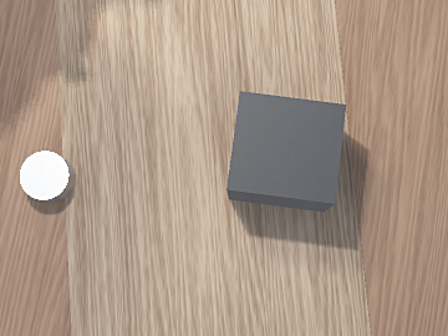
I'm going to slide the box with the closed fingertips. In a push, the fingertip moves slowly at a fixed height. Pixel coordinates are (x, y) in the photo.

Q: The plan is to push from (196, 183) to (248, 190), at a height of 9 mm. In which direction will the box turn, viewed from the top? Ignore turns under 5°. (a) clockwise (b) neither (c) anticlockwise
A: c
